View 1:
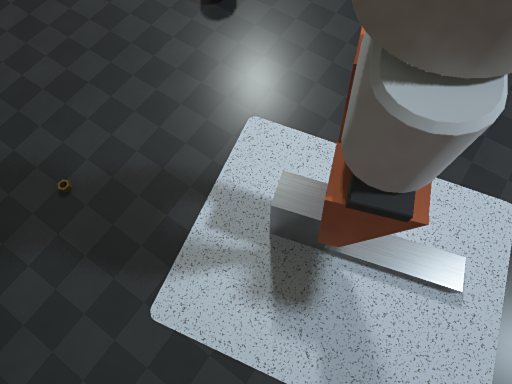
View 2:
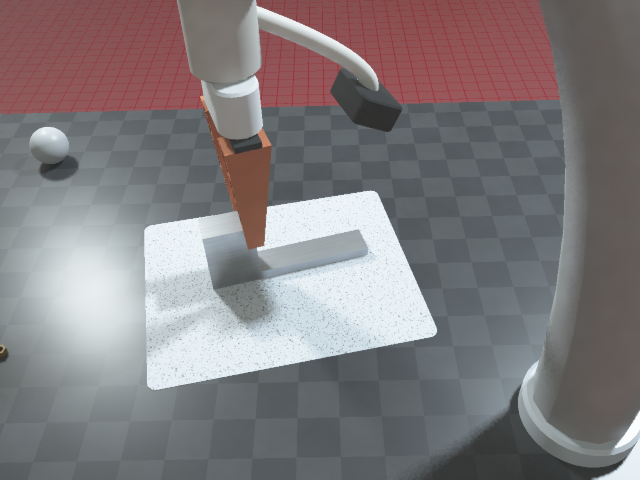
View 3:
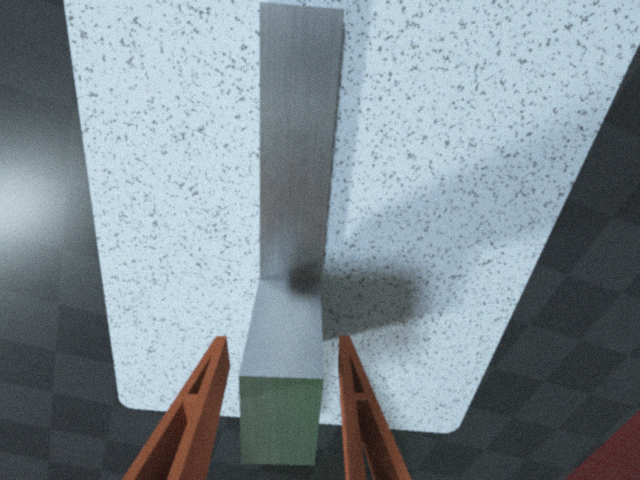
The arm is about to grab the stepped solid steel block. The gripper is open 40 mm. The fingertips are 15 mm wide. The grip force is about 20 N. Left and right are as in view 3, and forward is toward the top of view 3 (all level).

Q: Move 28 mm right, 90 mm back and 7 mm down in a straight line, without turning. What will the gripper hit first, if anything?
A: The stepped solid steel block
